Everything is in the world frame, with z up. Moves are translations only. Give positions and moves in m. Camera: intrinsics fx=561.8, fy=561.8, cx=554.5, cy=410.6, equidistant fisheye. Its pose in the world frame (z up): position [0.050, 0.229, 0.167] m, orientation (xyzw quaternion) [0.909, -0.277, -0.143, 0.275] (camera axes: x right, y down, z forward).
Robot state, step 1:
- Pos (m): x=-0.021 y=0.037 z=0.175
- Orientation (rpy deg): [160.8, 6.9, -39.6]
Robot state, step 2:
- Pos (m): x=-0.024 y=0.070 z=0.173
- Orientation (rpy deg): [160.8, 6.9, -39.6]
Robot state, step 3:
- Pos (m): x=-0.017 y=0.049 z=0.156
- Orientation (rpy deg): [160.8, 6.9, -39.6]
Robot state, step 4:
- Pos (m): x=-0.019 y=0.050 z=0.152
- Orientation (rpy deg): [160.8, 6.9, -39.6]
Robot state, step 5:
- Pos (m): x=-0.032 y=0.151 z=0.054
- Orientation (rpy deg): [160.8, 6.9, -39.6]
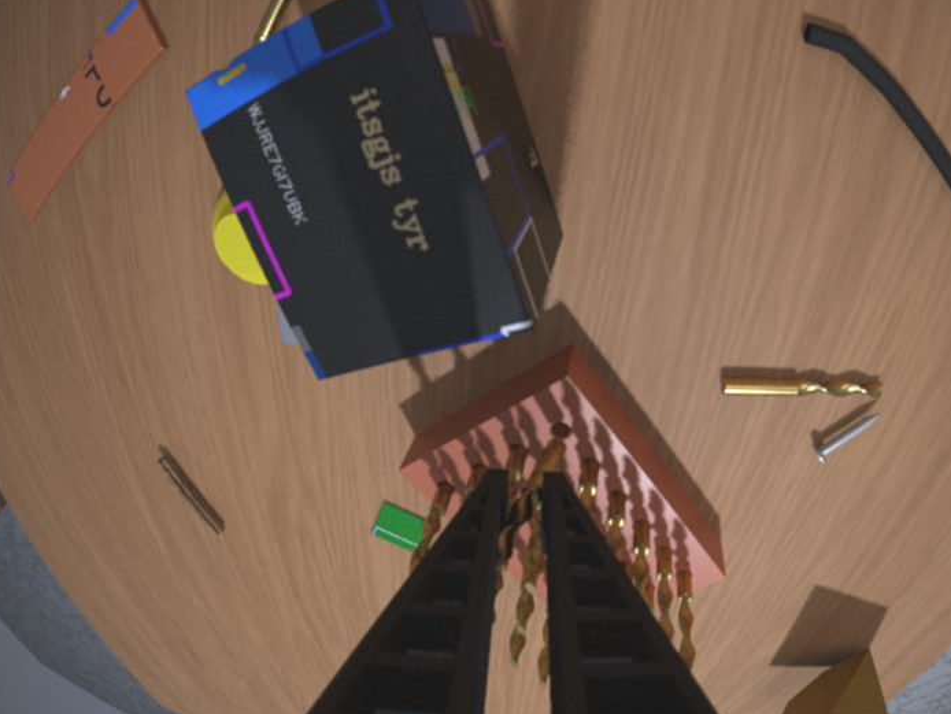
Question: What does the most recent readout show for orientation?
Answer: [160.8, 6.9, -39.6]
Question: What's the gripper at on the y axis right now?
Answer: 0.151 m
